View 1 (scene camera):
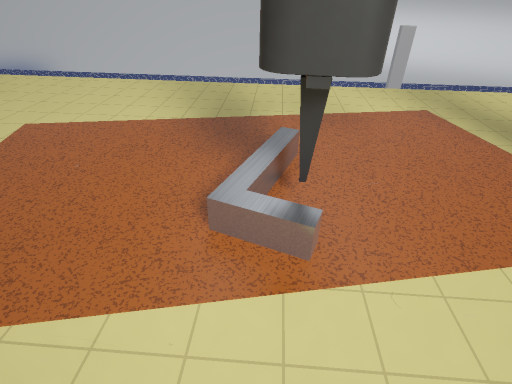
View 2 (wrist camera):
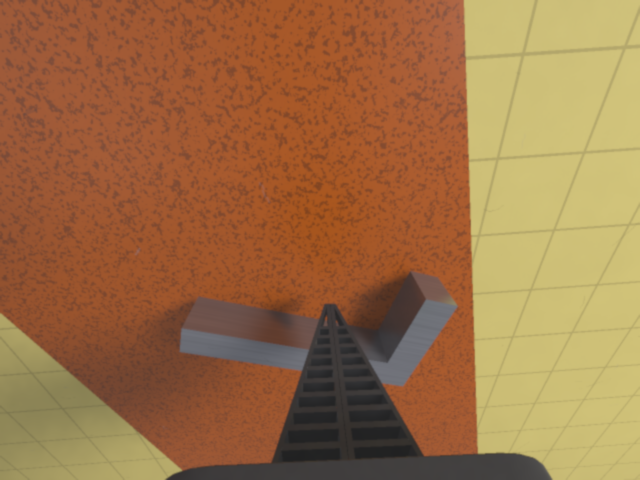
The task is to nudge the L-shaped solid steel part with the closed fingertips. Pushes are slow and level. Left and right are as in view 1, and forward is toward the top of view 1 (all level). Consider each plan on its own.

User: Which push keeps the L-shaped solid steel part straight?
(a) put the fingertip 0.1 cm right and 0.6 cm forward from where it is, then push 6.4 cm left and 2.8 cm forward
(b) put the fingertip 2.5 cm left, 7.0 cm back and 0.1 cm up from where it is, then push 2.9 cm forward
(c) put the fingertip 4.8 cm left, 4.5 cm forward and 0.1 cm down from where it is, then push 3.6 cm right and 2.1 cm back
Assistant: (b)

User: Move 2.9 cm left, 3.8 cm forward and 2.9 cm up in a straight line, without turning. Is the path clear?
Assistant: Yes

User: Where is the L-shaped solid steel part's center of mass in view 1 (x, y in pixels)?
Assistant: [265, 182]

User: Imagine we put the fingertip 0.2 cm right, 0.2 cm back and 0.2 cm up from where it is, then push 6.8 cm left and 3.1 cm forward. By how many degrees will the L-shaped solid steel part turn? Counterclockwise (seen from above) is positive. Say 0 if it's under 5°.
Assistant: 24

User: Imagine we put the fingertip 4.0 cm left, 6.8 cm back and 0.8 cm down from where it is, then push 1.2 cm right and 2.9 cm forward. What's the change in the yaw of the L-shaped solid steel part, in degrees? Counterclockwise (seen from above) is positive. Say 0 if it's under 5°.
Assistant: 0

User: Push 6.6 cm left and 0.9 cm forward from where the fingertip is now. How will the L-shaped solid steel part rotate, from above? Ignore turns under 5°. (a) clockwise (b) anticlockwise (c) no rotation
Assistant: b

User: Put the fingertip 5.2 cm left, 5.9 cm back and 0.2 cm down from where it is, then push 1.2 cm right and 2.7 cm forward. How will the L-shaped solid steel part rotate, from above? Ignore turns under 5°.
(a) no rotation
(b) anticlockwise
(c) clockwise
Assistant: a

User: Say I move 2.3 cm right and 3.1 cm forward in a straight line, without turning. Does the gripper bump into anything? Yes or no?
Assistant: No

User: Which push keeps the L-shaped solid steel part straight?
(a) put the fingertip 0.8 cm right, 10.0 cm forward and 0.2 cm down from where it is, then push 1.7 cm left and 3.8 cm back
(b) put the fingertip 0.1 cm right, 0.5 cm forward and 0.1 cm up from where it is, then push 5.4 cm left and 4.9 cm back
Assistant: (a)
